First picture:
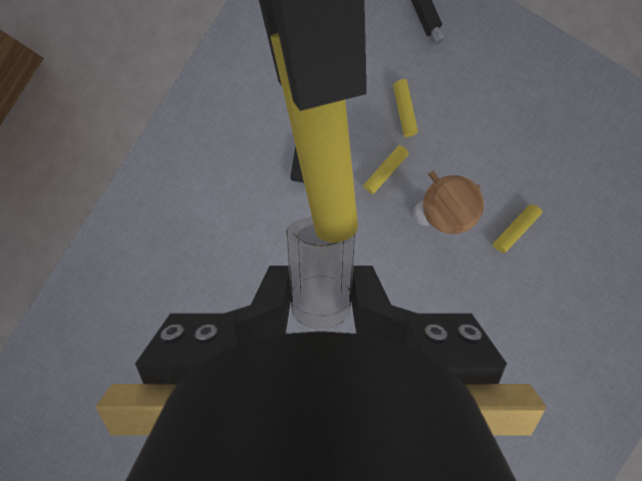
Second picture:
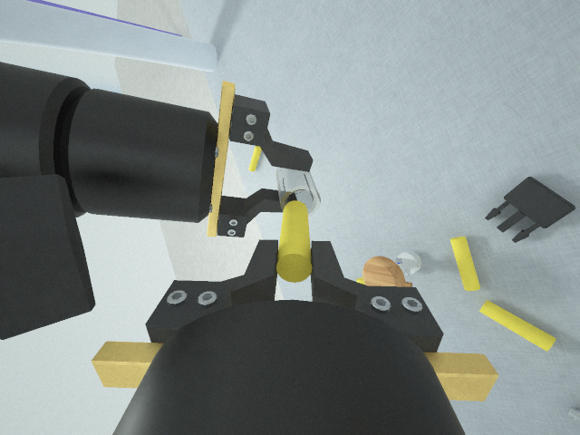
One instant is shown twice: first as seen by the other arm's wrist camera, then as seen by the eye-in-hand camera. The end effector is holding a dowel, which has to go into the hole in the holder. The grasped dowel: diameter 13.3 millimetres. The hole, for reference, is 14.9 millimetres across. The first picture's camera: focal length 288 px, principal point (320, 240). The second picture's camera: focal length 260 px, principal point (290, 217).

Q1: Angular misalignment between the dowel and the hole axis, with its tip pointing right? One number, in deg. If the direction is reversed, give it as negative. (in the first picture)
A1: 9
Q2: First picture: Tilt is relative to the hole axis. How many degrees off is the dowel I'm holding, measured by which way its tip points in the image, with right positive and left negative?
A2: 9°
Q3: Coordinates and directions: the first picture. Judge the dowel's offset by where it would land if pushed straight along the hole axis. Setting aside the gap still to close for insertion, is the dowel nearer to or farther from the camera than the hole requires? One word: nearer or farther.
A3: nearer
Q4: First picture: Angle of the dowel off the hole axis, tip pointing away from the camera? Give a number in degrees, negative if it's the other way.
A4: 12
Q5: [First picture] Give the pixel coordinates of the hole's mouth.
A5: (321, 230)
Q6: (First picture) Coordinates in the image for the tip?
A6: (336, 227)
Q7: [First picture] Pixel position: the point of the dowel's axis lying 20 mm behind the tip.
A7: (326, 169)
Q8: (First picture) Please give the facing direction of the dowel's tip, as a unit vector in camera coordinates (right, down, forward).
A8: [0.16, 0.74, 0.65]
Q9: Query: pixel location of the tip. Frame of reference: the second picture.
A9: (295, 211)
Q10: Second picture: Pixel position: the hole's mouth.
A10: (300, 203)
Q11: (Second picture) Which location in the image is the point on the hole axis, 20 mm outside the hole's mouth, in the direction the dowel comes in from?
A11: (307, 226)
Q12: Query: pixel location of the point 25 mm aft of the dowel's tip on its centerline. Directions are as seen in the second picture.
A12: (294, 234)
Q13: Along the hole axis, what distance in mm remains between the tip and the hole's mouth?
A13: 1.8 mm
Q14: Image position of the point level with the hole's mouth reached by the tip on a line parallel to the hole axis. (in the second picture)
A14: (295, 209)
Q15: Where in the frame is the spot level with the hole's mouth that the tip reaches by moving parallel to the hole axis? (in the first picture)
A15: (336, 233)
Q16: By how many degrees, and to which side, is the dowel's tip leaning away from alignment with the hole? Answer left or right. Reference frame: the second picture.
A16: 6 degrees, right
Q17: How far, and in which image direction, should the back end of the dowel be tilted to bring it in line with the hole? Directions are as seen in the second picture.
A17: 6° to the right
